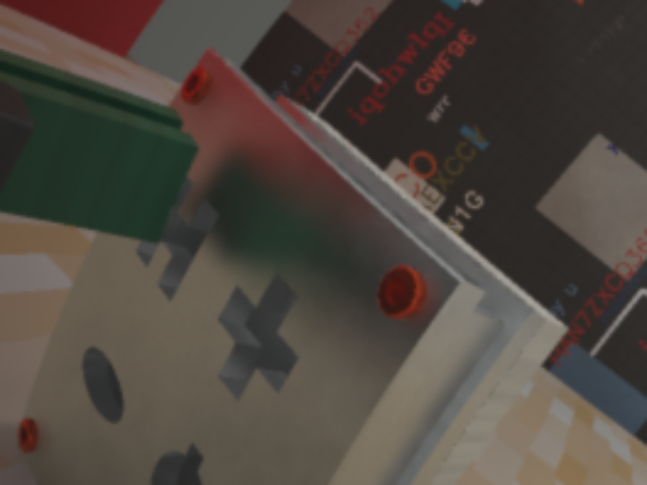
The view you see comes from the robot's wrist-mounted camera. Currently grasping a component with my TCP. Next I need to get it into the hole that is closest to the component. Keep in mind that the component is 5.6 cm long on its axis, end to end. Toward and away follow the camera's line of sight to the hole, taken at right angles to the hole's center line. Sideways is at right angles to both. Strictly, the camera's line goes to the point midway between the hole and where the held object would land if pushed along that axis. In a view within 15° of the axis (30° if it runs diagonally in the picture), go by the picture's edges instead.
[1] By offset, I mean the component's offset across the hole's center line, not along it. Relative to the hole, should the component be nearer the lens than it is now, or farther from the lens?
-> Farther
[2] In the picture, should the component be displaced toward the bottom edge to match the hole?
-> Yes
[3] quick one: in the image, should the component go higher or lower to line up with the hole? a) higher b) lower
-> b
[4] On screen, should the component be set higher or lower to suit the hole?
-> lower
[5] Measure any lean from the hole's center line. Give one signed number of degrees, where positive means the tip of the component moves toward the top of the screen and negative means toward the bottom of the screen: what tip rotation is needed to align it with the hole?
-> -4.9
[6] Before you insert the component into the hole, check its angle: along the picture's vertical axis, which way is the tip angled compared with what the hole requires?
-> Up
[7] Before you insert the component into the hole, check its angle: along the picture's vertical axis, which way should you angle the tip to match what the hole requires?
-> Down
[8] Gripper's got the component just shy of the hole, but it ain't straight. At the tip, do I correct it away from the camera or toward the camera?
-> Away
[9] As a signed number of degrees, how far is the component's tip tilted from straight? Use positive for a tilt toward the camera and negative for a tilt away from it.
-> +12.1°
